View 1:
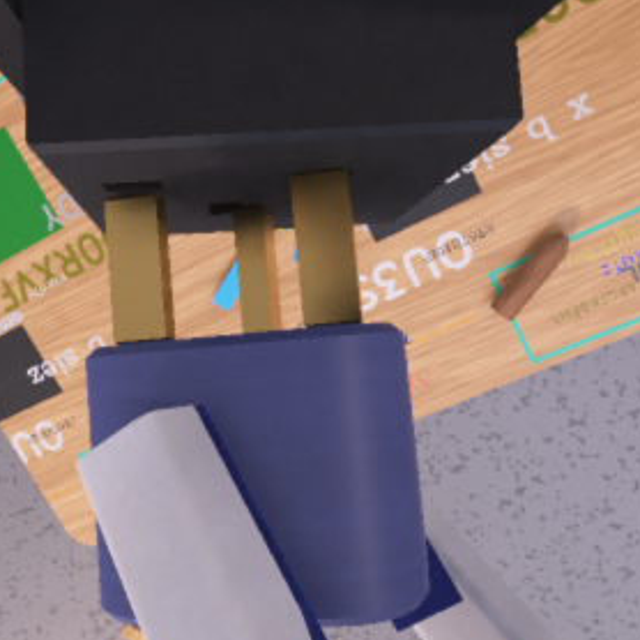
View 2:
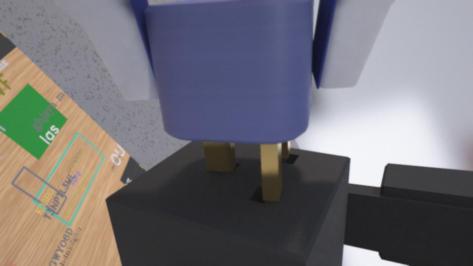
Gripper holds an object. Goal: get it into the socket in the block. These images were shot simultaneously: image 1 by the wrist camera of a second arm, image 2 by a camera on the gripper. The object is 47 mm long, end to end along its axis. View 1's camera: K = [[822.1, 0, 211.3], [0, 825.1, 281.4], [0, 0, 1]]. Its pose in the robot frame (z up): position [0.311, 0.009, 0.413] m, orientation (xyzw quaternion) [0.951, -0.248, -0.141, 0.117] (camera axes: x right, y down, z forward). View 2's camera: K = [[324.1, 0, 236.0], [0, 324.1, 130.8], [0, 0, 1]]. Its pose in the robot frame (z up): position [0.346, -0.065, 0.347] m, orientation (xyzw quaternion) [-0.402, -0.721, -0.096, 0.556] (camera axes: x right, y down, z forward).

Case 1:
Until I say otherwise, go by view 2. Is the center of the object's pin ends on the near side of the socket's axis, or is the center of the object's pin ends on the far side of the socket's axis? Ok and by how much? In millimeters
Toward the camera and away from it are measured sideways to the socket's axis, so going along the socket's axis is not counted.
Near side, 2 mm
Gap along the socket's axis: 1 mm
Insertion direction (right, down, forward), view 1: [-0.05, -0.99, 0.10]
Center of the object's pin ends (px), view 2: [245, 170]
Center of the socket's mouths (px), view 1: [226, 197]
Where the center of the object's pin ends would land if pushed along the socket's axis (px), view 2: [246, 172]
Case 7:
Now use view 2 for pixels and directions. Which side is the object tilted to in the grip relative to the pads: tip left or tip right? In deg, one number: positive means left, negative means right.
0
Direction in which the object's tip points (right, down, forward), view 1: [-0.08, -0.99, 0.10]
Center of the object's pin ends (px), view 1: [241, 199]
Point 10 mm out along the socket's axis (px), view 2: [245, 138]
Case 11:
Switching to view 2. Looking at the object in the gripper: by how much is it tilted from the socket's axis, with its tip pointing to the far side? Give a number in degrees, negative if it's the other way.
2
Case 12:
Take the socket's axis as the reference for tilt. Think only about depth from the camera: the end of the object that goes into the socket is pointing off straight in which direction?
Away from the camera
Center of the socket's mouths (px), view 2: [246, 168]
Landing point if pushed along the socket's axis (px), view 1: [241, 195]
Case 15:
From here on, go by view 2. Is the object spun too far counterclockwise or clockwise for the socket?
Counterclockwise
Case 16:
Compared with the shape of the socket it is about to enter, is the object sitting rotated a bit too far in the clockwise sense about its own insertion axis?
No
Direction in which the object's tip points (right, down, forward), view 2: [0.07, 0.91, 0.40]
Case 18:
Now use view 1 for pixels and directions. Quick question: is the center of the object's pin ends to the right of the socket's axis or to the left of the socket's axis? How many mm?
Right, 2 mm
